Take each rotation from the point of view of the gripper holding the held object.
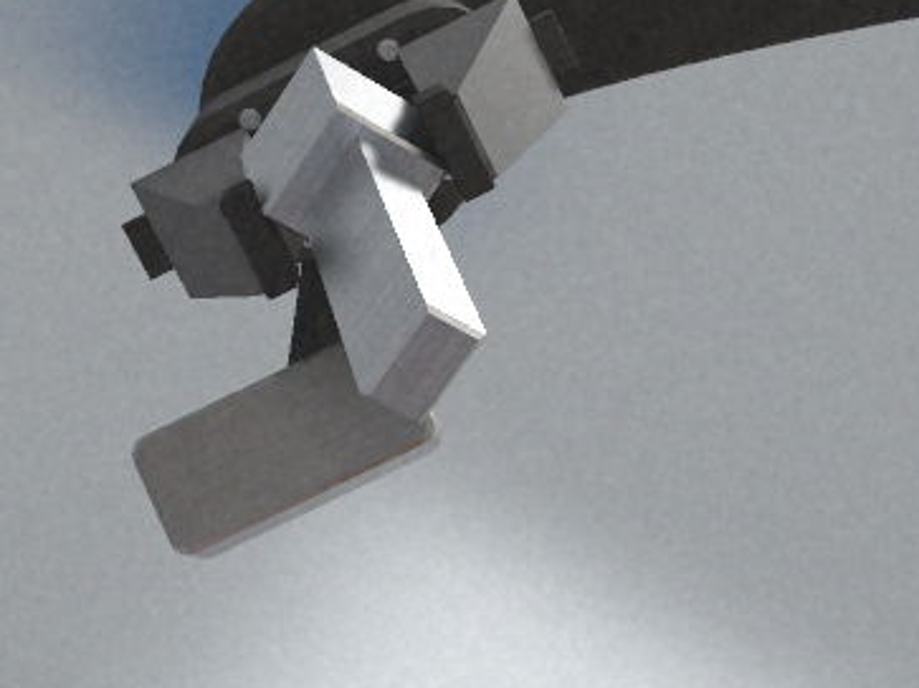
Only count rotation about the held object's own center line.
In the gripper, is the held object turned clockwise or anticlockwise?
Clockwise
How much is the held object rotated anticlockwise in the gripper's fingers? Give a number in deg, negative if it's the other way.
-31
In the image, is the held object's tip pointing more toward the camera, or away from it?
Toward
